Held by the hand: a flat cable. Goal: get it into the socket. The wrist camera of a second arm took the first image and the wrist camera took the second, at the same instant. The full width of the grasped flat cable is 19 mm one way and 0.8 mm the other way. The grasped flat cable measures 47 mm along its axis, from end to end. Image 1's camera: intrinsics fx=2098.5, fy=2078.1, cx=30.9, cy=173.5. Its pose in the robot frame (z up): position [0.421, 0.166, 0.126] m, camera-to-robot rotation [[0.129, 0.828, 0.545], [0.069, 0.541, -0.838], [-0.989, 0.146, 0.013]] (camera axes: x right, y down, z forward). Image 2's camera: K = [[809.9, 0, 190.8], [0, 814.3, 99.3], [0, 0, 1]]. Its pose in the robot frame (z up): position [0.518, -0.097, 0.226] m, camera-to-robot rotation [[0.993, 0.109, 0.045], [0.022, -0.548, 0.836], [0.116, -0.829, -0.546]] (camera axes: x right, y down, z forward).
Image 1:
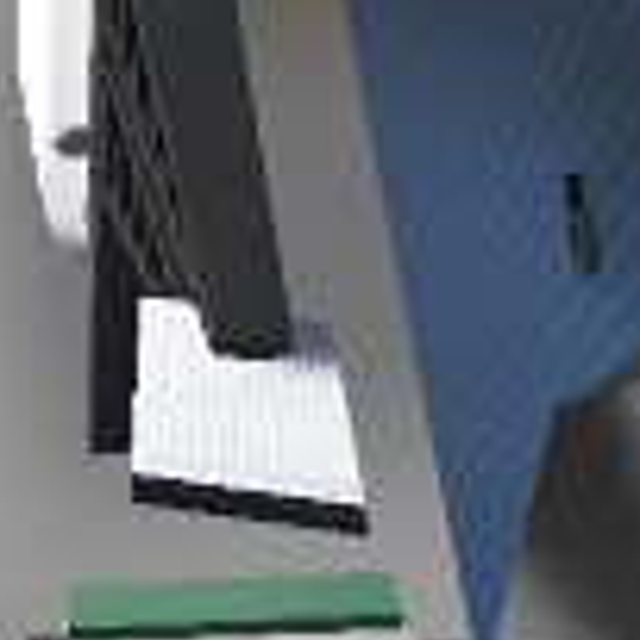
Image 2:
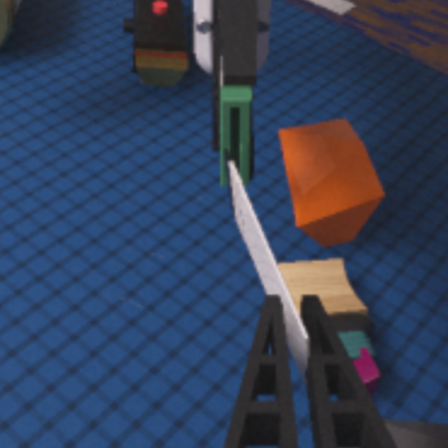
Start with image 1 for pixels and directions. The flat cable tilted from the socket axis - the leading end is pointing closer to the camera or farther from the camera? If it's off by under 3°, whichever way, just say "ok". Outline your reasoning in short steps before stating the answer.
Leading end at (249,515)
30 mm back along its center line: (240,375)
If it were straight, that would be at (200,294)
The difference has a component of 77.4 px farther from the camera
At about 8.48 px/mm, that's 77.4 / 8.48 = 9.1 mm
Its tail end leans asin(9.1 / 30) = 18° that way, so its leading end points closer to the camera
=> Closer
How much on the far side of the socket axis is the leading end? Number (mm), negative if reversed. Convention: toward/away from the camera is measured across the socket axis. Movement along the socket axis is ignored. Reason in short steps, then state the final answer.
Image 1: leading end at (249,515), socket at (225,605)
Image 2: leading end at (228,178), socket at (235,145)
Let g be the gap along the axis, d the offset away from image 1's camera, and s the offset to the right in image 1
s ≈ 3.2 mm
In image 1 it looks 6.6 mm out along the axis: 0.71 g - 0.7 d + 0.01 s = 6.6
In image 2 it looks -1.8 mm across the axis (right is positive): 0.97 d - 0.25 s = -1.8
Solving: g = 8.2 mm, d = -1.0 mm
=> -1.0
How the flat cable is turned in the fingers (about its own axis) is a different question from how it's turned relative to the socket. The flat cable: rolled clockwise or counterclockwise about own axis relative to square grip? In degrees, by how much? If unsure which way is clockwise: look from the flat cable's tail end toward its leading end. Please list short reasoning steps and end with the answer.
Across its leading end, its midline runs from (130,498) to (368,532)
Square in the fingers, that would run from (129,509) to (370,521)
So it's rolled about 6° counterclockwise
=> Counterclockwise, 6°
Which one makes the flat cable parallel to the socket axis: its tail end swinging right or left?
Left
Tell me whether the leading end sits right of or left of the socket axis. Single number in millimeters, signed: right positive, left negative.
+3.2
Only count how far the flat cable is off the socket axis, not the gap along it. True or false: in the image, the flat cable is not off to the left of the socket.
True
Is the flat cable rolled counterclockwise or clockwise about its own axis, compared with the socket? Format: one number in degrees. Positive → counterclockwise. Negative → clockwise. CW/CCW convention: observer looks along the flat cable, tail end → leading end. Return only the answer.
+7
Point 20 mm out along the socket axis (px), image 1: (192,437)
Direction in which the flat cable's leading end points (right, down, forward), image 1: [-0.07, 0.28, -0.96]
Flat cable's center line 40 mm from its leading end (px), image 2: (293,332)
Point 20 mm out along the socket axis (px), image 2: (237,203)
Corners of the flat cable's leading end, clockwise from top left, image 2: (223,149), (227,148), (234,206), (230,207)
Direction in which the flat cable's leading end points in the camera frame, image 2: [-0.26, -0.63, 0.73]
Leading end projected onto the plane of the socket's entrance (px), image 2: (228,155)
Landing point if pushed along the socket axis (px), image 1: (265,588)
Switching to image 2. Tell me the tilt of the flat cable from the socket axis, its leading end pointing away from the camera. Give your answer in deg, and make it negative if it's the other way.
-8
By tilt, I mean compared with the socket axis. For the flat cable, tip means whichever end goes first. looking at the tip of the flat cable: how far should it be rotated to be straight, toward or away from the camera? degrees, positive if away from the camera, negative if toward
+8°
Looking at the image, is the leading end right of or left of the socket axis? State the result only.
Left
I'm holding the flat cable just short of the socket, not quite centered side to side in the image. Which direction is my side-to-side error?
Leftward.
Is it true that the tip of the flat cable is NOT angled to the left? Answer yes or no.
no
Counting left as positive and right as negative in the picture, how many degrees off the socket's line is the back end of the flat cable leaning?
-16°
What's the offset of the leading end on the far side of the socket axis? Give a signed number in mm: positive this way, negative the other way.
+2.9
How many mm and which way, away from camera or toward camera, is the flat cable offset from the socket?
2.9 mm away from the camera.
